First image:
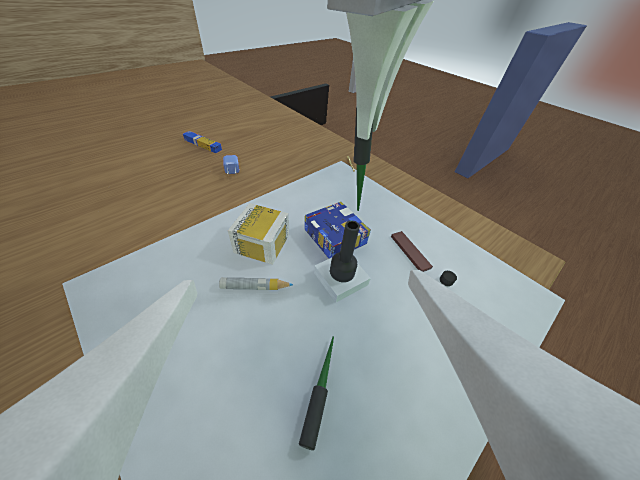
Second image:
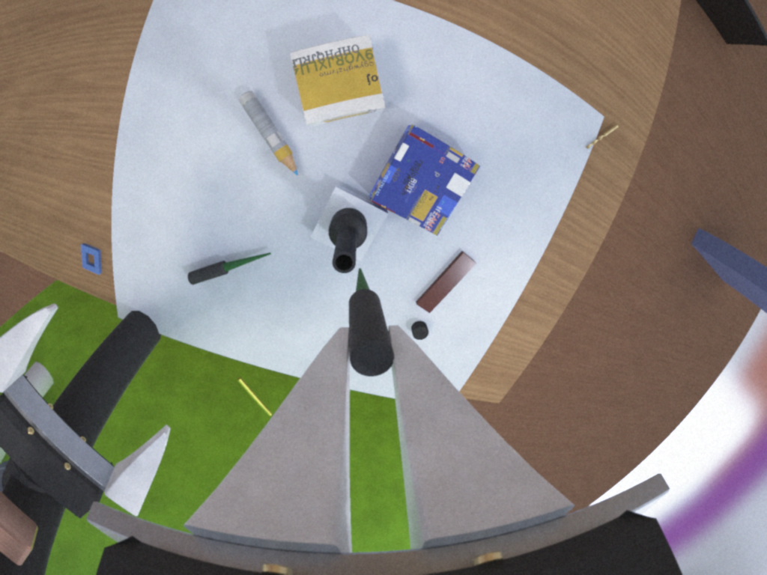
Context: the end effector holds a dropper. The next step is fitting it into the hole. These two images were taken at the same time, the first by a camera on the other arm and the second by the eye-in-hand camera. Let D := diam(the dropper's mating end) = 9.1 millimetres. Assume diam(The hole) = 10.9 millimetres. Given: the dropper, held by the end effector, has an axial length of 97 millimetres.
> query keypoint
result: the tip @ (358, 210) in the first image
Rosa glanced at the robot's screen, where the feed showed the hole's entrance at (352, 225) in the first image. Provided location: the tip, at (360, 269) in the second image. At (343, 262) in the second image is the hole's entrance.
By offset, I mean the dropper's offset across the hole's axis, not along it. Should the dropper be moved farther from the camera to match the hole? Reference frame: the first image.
No
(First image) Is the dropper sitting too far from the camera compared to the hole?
Yes
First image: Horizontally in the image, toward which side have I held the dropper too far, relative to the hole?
The right.
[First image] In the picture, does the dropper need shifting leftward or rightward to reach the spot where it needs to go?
It needs shifting leftward.
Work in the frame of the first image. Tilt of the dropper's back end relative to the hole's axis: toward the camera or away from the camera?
Away
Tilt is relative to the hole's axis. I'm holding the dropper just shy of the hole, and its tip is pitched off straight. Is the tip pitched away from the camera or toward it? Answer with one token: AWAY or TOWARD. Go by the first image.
TOWARD
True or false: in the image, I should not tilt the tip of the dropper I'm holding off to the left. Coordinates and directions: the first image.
False
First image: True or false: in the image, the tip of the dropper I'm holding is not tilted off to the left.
True
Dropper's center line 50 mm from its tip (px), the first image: (361, 163)
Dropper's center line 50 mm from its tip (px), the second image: (364, 302)
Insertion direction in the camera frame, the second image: [-0.06, -0.47, 0.88]
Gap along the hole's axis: 12.2 mm
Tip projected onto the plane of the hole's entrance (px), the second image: (360, 261)
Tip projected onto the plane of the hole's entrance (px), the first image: (356, 219)
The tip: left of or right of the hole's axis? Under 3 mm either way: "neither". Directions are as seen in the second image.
Right
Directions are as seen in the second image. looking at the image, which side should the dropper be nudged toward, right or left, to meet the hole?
left
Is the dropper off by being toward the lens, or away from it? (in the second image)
Toward the lens, 1.5 mm.
